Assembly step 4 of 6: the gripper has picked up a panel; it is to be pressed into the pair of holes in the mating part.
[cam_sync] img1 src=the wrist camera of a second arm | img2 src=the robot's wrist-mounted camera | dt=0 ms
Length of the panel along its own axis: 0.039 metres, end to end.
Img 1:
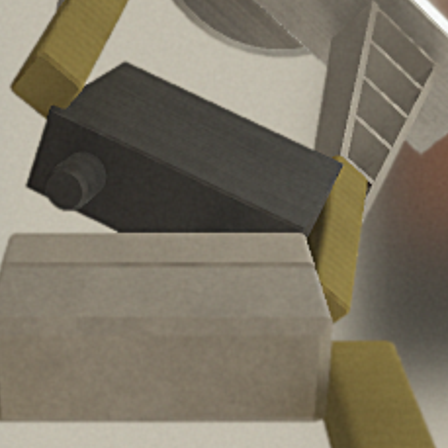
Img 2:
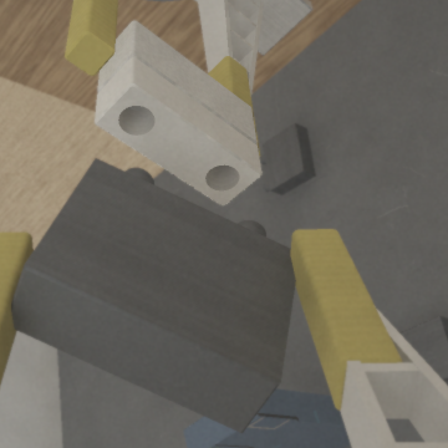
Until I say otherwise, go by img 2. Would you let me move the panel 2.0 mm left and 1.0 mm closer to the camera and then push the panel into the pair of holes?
Not yet. Tilt the panel's back end 13 deg right and 12 deg farther from the camera, pivoting on its leading end. Roll it 20 deg clockwise, as seen from its back end. Then make that move, and guide it straight in.
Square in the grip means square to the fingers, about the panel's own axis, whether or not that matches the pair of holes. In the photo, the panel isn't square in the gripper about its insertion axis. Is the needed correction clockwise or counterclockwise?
Counterclockwise
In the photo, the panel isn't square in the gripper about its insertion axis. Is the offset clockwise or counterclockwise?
Clockwise
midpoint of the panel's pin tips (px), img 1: [140, 227]
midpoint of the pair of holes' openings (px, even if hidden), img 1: [157, 279]
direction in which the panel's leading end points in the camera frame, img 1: [-0.31, 0.44, -0.84]
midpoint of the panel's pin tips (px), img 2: [194, 206]
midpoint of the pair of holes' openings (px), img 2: [181, 150]
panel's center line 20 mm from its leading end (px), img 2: [169, 272]
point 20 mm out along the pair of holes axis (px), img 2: [184, 222]
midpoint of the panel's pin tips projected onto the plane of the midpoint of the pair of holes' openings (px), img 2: [191, 153]
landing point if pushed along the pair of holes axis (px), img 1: [139, 274]
